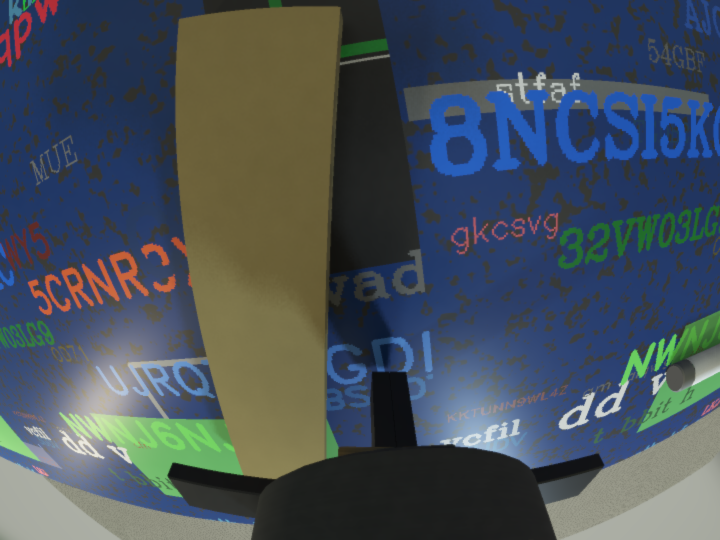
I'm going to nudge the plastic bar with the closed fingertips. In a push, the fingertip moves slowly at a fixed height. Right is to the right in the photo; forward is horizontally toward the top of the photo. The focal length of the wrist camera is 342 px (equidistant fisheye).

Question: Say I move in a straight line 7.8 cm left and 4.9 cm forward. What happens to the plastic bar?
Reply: It slides along with almost no turn.

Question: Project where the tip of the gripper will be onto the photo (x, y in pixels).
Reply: (171, 271)

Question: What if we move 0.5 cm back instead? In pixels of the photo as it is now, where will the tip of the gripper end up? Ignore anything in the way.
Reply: (386, 391)

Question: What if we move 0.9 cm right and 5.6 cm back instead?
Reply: (399, 456)
